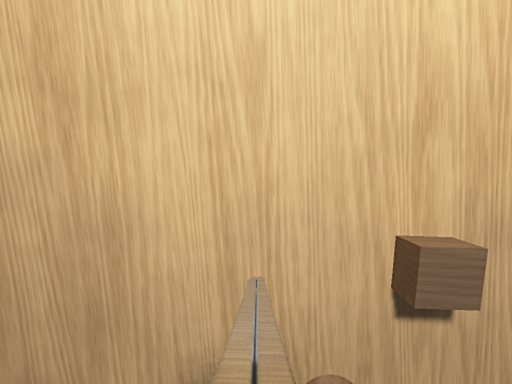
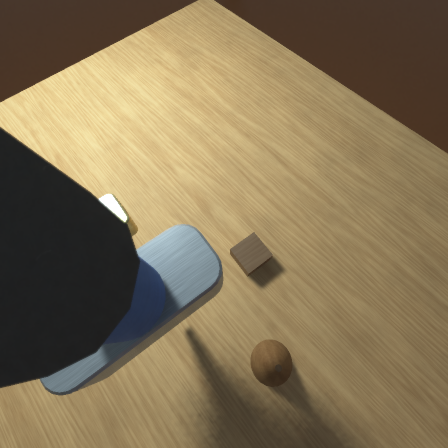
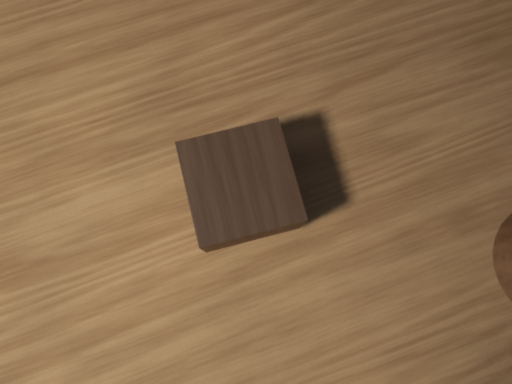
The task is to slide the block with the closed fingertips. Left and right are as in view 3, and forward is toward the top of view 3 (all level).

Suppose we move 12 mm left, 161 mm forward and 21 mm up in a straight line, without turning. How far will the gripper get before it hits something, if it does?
All the way
